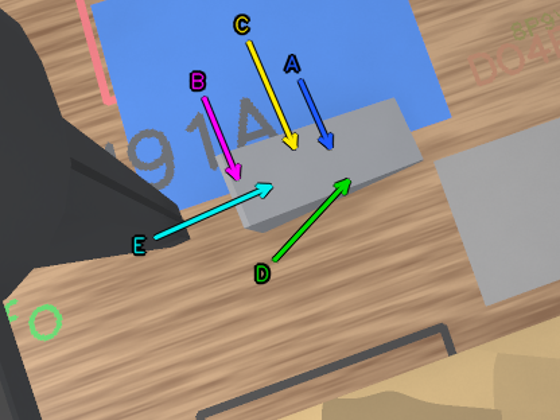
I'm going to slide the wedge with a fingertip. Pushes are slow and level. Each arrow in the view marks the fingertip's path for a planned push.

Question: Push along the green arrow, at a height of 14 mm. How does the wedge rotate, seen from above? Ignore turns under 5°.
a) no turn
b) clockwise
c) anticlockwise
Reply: c
